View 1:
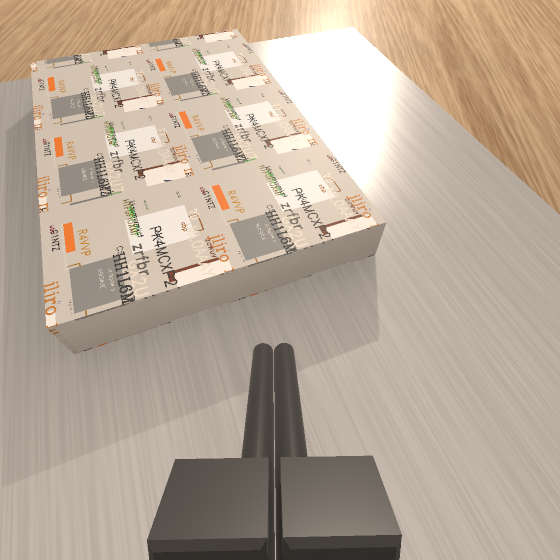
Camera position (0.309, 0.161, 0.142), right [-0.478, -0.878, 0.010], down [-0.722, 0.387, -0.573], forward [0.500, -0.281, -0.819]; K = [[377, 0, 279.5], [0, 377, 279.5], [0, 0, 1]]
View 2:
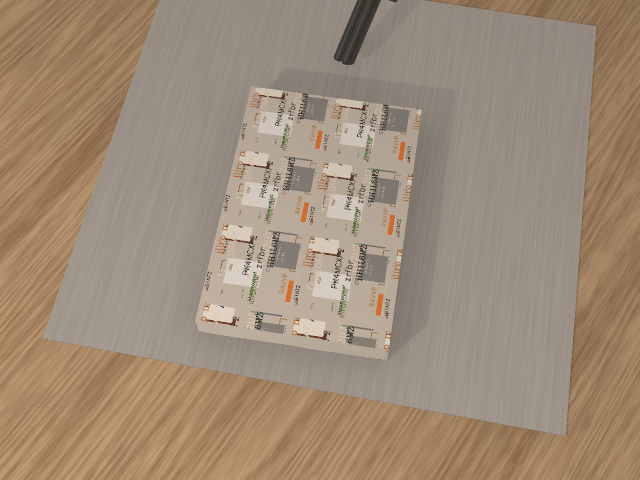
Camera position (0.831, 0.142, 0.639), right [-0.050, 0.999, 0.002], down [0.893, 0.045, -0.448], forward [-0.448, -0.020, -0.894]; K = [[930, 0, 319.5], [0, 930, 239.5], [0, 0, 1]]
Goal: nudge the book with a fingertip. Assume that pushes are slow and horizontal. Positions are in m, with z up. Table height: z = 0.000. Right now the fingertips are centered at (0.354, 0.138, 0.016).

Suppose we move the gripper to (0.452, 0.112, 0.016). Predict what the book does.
It slides, and turns counterclockwise by about 5° (seen from above).

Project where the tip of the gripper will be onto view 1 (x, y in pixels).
(227, 180)

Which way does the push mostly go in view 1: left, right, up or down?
up

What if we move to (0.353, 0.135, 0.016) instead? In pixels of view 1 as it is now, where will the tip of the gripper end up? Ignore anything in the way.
(281, 365)

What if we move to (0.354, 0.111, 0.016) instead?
(339, 335)

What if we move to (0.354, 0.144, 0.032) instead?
(257, 357)
